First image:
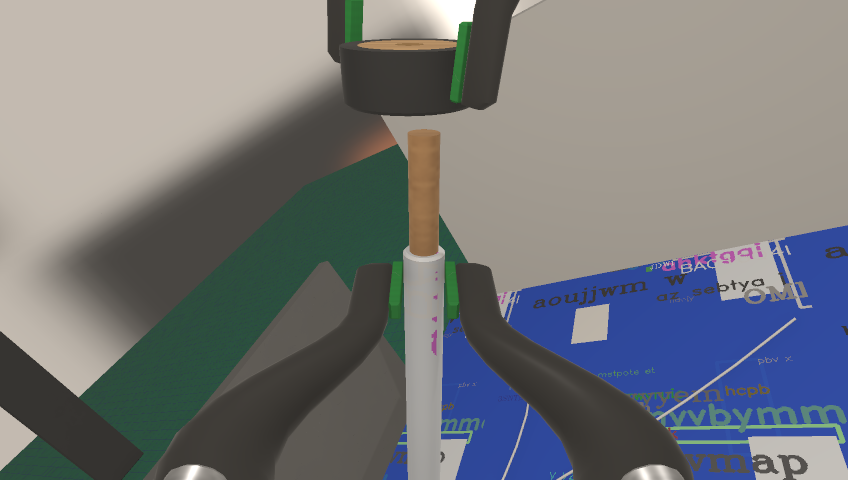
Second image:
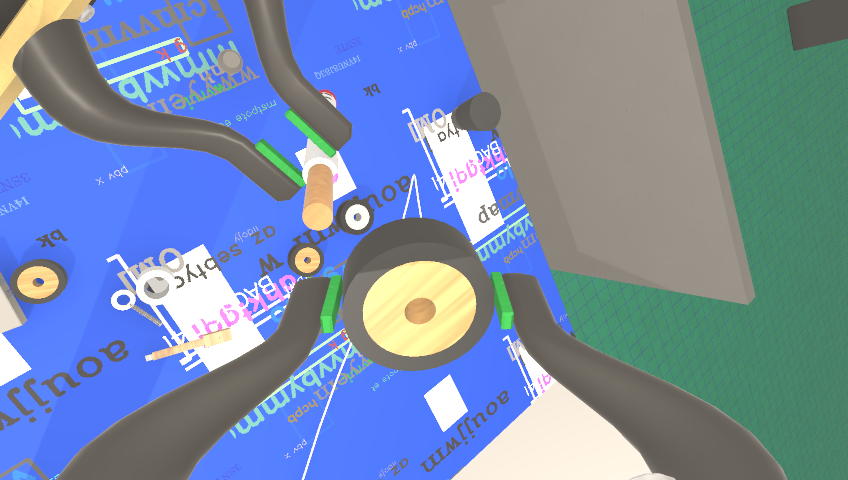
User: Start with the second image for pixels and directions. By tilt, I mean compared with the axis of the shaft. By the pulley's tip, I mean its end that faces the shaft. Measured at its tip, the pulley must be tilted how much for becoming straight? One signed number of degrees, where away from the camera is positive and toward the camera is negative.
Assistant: -2°
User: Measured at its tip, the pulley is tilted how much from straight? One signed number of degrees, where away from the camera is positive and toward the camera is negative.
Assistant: +2°
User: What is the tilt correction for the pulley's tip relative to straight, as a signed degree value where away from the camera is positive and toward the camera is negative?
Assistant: -2°
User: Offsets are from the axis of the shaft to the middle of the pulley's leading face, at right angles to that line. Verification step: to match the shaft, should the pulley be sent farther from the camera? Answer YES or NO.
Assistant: NO
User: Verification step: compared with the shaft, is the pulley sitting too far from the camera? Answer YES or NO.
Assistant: YES
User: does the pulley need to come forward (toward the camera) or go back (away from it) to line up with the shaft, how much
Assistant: forward, 17.7 mm
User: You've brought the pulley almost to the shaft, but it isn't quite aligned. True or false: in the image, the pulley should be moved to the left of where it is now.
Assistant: True
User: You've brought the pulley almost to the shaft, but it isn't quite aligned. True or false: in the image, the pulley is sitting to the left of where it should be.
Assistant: False
